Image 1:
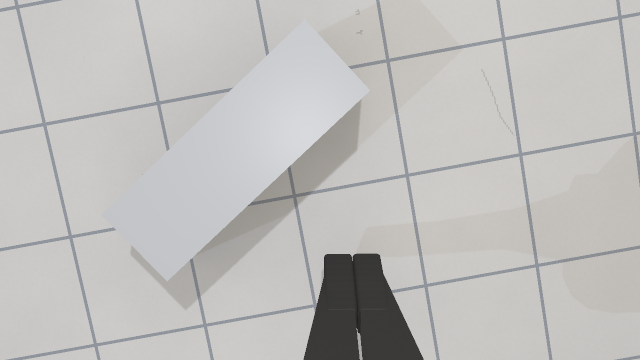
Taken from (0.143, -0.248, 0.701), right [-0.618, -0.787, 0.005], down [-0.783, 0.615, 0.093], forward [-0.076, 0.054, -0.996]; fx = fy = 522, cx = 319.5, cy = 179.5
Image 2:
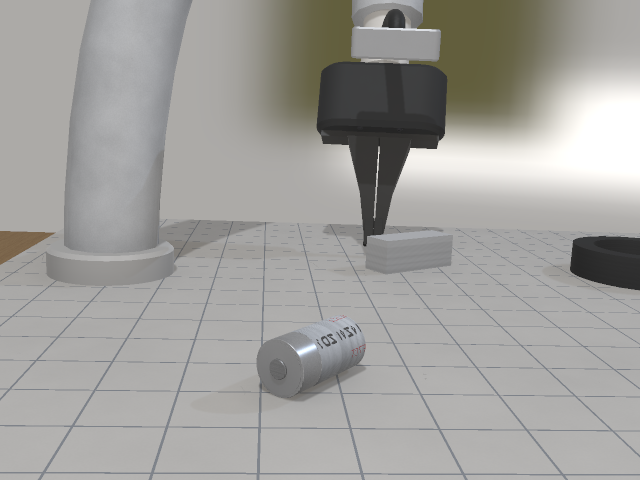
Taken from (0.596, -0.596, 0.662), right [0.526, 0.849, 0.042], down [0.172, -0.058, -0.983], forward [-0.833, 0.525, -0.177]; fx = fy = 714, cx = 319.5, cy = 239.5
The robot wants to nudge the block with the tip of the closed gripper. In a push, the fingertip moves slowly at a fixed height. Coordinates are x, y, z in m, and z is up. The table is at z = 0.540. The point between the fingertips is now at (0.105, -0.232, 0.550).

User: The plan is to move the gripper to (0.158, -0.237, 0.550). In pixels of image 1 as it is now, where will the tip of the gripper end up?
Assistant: (253, 113)

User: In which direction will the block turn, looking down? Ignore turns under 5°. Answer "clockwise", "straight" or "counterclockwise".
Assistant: counterclockwise
